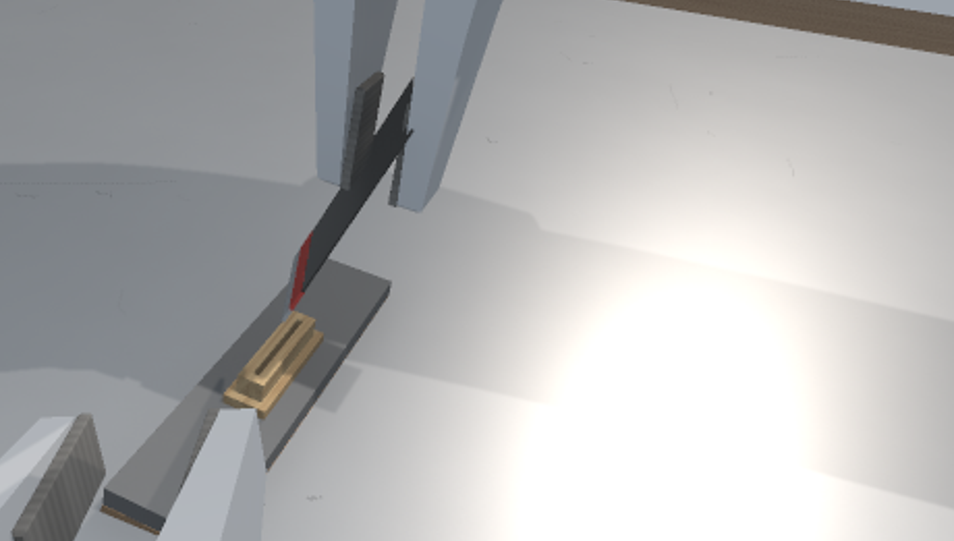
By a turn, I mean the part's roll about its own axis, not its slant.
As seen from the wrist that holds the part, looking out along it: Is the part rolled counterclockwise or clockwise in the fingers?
Counterclockwise
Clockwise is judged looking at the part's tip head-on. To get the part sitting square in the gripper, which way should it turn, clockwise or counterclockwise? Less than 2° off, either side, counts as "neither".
Counterclockwise
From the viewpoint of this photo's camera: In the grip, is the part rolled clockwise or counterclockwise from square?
Counterclockwise
